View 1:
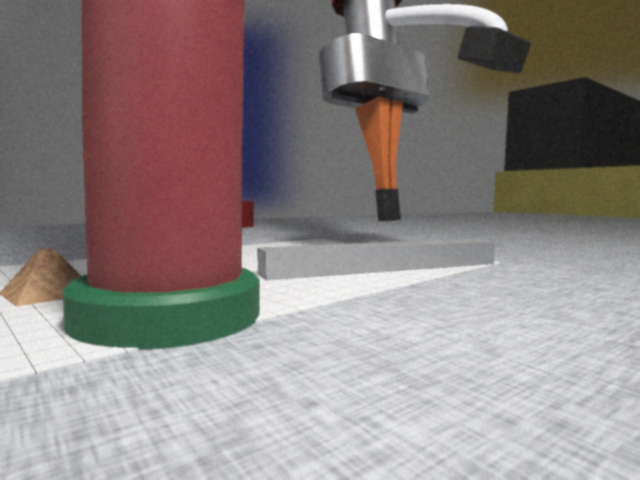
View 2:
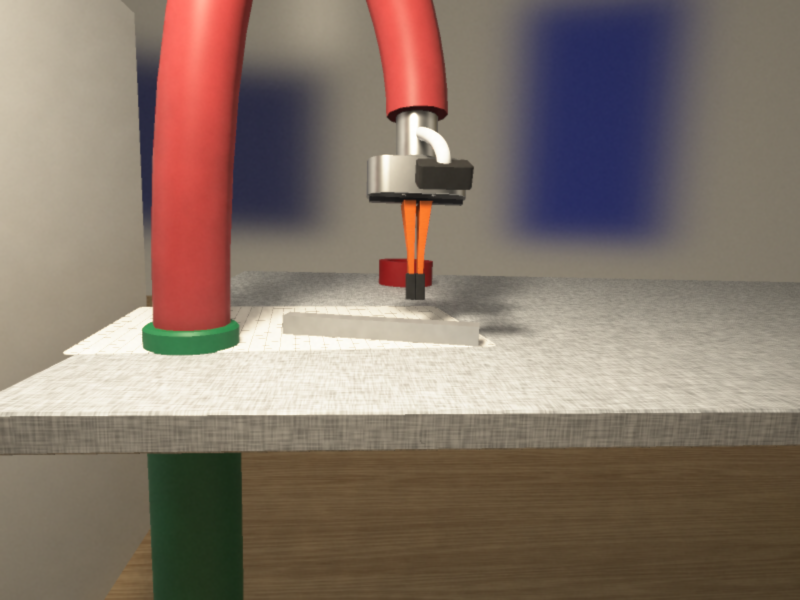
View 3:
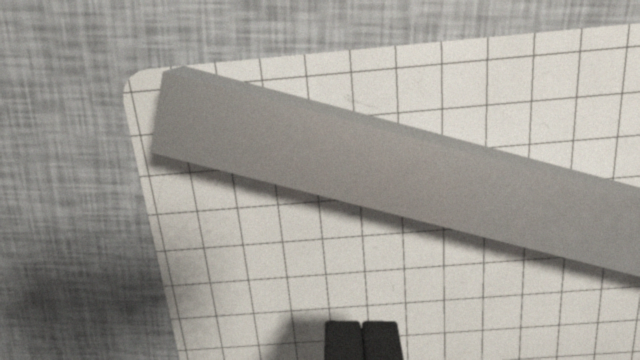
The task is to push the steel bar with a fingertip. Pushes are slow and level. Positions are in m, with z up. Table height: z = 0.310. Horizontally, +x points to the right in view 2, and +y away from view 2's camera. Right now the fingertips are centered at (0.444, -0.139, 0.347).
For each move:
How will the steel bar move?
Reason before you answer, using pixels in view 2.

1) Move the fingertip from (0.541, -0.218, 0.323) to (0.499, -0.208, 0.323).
Center of mass: (380, 328)
Path: (511, 337) to (468, 334)
Looking along the push, its line passes 0.007 m left of the center of mass.
The fingertip meets that side 37° from head-on, so it slides along it, and the force ends up near the center of mass.
Answer: It slides along with almost no turn.
